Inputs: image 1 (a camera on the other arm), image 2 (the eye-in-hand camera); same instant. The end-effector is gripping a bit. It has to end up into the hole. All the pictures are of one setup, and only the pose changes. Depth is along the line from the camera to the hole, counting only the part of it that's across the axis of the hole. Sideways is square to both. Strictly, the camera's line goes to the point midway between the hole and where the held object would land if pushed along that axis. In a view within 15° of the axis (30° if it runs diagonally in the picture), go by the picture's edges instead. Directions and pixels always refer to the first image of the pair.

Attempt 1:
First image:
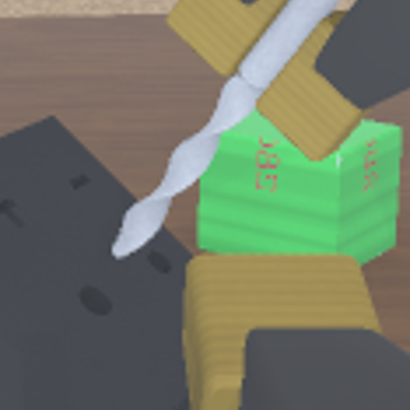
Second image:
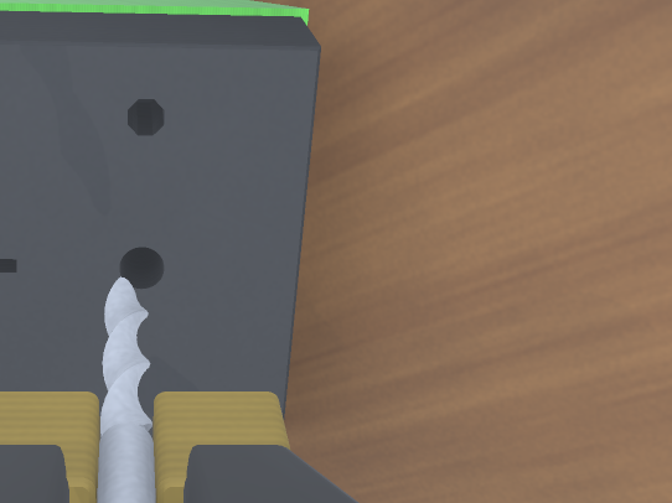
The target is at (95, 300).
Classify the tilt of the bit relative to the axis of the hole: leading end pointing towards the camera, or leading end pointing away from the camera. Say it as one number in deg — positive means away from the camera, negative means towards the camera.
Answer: 0

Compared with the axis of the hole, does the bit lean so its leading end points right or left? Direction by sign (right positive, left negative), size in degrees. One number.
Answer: 0
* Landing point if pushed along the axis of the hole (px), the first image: (87, 290)
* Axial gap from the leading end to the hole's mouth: 8.8 mm

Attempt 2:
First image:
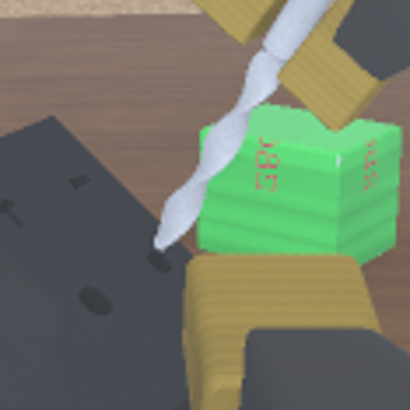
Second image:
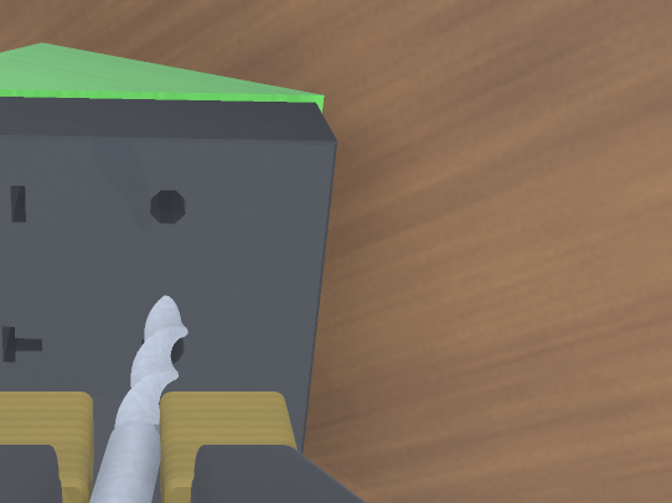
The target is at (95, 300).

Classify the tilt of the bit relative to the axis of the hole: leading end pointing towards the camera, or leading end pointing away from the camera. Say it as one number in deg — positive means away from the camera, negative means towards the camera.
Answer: -5

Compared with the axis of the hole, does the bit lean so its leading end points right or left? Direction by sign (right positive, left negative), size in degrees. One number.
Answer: 6
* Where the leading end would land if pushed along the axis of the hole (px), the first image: (128, 283)
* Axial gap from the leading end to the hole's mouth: 8.9 mm

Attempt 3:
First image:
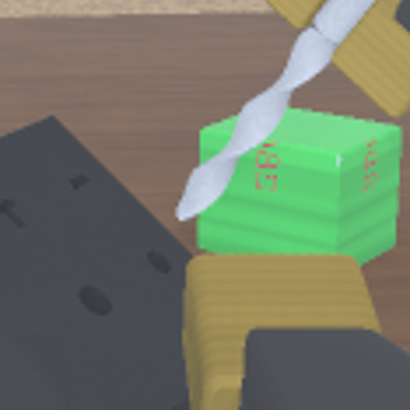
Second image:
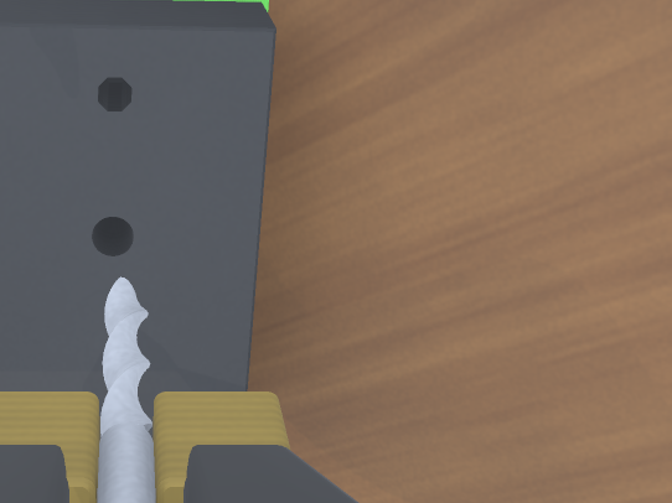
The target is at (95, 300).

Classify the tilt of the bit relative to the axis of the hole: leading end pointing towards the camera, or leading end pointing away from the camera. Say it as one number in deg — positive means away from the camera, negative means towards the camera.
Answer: 0

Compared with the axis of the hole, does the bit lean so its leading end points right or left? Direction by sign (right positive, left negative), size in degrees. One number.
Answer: 0
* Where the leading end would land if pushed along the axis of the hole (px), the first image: (106, 308)
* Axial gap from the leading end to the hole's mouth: 19.7 mm
